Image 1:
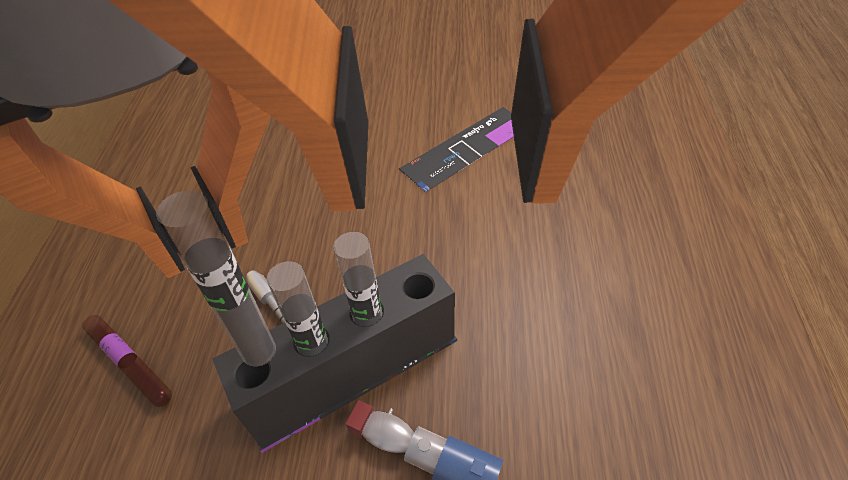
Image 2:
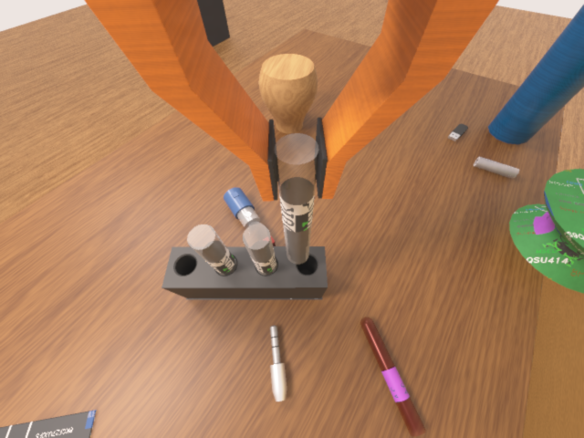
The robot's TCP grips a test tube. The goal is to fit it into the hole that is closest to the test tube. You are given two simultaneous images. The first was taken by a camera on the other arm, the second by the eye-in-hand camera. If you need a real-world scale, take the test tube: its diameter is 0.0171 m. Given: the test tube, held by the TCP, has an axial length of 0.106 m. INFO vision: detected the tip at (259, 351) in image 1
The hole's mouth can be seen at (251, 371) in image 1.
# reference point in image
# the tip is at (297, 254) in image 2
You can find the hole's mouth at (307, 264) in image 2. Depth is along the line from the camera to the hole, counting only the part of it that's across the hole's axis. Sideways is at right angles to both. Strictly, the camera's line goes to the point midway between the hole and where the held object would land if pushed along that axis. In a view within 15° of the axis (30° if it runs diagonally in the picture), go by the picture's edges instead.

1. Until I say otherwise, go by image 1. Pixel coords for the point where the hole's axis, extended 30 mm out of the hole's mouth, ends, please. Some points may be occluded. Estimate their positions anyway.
(233, 342)

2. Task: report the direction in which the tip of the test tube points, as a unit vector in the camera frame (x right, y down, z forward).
[-0.01, 0.62, 0.79]

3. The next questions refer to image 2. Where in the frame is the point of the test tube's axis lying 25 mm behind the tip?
(297, 239)

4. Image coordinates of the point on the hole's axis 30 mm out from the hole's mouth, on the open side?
(309, 252)

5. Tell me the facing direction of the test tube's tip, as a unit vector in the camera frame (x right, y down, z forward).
[0.03, 0.51, 0.86]

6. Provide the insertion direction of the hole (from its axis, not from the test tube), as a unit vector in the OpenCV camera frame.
[0.01, 0.47, 0.88]

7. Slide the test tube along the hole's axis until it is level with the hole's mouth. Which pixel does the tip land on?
(297, 261)

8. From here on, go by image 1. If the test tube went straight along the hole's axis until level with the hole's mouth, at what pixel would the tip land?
(268, 368)

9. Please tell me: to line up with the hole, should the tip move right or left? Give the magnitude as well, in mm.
left, 8 mm

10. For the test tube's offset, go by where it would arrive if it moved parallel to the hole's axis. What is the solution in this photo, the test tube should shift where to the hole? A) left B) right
A

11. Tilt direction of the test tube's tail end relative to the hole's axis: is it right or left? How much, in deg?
right, 1°

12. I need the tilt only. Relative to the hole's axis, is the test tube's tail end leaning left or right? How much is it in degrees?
right, 1°

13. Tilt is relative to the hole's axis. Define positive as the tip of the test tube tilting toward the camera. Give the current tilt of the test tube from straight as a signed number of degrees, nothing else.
-3

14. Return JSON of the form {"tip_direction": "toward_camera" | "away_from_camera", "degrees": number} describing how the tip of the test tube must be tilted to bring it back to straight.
{"tip_direction": "toward_camera", "degrees": 3}

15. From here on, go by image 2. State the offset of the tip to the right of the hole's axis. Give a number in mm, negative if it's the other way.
-8

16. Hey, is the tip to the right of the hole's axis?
no
